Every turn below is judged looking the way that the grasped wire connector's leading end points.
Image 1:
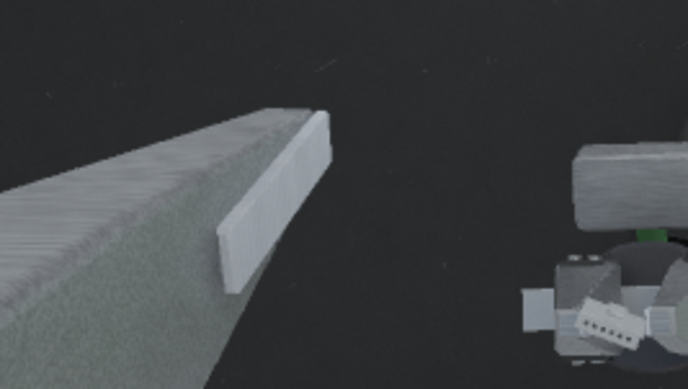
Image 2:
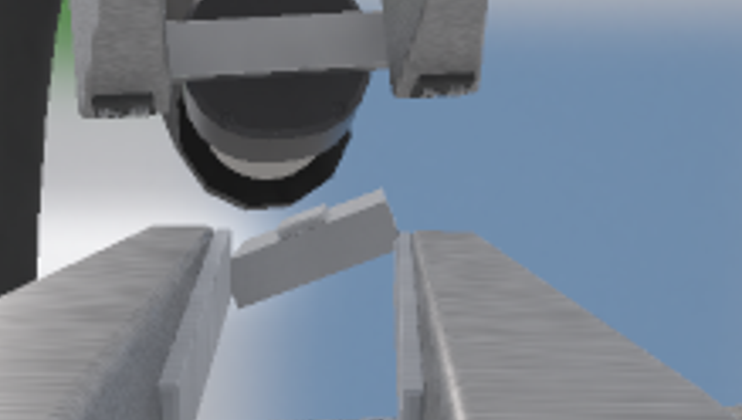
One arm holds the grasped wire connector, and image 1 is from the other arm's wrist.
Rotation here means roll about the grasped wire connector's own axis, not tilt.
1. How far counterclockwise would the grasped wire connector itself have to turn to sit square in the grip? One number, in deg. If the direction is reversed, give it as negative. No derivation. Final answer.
-22
